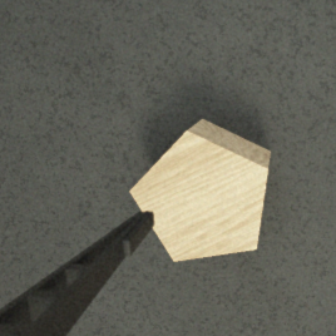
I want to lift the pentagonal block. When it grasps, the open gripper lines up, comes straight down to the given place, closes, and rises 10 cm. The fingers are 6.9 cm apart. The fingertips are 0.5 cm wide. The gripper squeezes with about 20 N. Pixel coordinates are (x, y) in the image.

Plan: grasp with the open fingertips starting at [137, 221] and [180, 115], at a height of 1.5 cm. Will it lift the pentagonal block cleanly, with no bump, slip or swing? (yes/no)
no
